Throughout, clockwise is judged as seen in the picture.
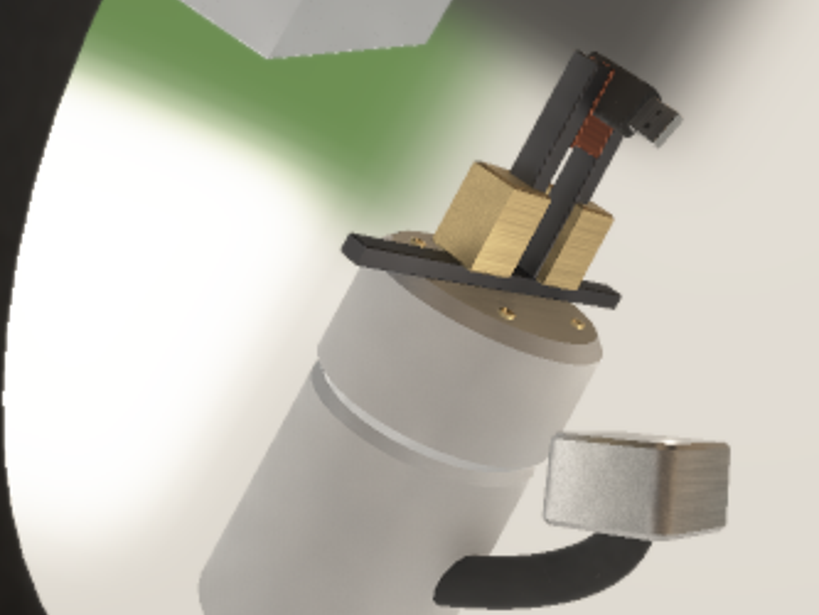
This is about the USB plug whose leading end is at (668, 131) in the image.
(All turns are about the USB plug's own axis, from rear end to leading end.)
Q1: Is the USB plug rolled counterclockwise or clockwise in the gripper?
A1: Clockwise
